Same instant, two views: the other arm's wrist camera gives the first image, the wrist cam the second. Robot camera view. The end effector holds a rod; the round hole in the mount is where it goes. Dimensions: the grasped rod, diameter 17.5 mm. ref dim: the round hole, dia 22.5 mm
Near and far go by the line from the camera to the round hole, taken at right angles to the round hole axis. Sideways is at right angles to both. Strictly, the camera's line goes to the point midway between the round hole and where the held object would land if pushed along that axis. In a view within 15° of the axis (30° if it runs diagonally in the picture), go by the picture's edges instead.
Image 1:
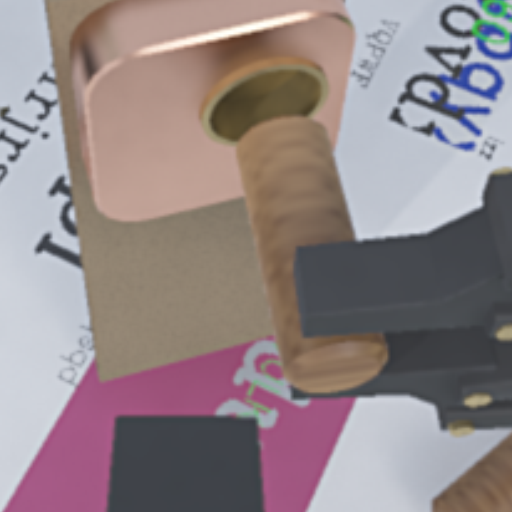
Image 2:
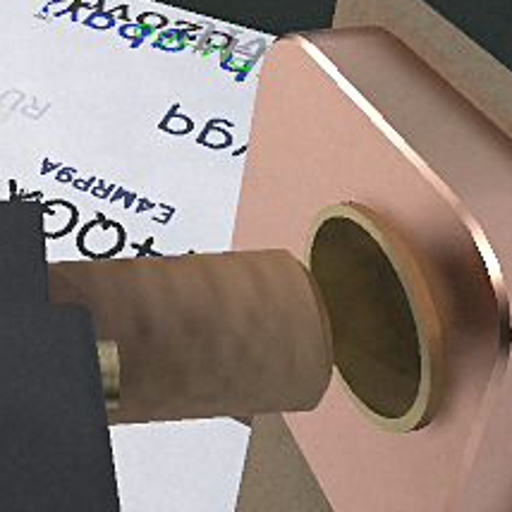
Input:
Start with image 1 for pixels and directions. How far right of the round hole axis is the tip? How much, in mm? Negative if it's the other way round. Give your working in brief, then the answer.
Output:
Tip at (280, 137), round hole at (266, 106)
Gap along the axis ≈ 7.2 mm
Pushed straight in, it lands at (268, 106)
Its miss has a component of 2.1 px right
Scale that way ≈ 5.3 px/mm
Offset = 2.1 / 5.3 = 0.4 mm
So: 0.4
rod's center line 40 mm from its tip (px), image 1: (329, 338)
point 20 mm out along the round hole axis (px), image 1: (301, 195)
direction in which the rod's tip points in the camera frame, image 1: [-0.16, -0.78, 0.61]
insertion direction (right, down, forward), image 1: [-0.28, -0.76, 0.59]
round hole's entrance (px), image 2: (359, 313)
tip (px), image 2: (306, 326)
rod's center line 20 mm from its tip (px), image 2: (137, 337)
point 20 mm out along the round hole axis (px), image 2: (202, 341)
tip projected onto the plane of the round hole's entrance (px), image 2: (361, 316)
